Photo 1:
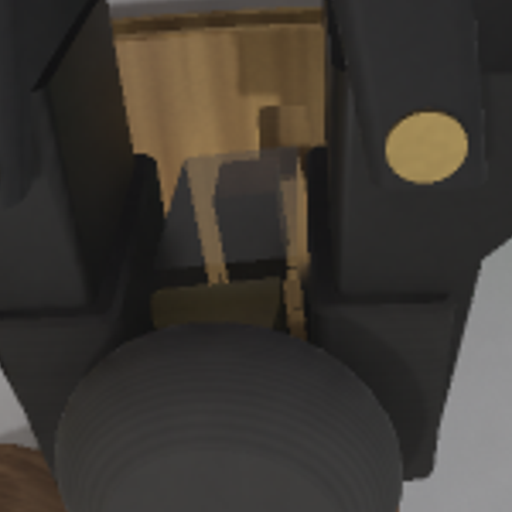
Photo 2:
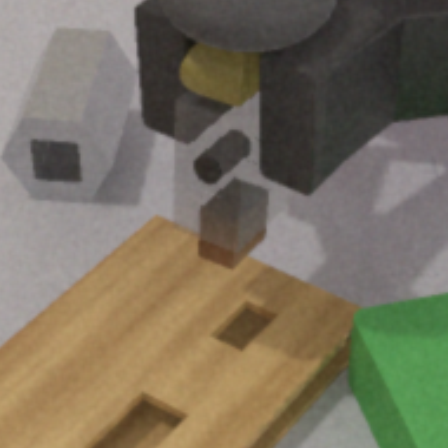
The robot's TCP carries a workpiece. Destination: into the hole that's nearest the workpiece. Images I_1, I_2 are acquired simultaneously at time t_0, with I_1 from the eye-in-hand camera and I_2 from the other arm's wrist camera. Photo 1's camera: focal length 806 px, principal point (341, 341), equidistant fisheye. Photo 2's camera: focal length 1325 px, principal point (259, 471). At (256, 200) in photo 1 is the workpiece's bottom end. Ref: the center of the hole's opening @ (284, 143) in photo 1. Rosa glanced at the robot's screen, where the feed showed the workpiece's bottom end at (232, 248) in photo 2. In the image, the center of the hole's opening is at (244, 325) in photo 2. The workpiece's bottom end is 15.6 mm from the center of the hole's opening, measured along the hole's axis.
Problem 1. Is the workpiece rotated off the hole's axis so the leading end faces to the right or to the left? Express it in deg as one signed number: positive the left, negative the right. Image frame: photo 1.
-1
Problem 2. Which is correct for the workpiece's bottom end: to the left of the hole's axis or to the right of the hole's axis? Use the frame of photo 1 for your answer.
left
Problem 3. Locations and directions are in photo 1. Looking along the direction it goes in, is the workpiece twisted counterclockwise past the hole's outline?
Yes.
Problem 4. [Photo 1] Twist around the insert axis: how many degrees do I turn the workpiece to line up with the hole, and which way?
4°, clockwise
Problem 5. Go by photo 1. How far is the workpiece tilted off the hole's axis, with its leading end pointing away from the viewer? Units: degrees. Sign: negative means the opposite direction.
5
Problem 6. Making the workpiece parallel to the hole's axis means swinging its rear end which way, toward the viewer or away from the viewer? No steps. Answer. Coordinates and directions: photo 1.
away
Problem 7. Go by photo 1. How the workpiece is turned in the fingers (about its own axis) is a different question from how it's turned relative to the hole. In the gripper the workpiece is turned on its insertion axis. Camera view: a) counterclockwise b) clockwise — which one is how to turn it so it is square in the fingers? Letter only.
b
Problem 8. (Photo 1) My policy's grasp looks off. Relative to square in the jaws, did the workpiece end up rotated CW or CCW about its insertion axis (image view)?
CCW
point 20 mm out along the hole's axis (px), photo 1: (282, 224)
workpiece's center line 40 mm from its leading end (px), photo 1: (233, 429)
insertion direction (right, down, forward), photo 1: [-0.05, -0.67, 0.74]
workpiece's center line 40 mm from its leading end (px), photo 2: (245, 28)
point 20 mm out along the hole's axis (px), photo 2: (245, 237)
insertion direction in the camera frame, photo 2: [-0.02, 0.66, 0.75]
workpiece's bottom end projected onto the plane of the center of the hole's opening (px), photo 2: (231, 316)
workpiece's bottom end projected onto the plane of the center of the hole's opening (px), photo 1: (260, 140)
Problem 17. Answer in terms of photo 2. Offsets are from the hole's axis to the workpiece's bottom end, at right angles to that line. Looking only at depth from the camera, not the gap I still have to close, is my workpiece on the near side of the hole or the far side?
It's on the far side.
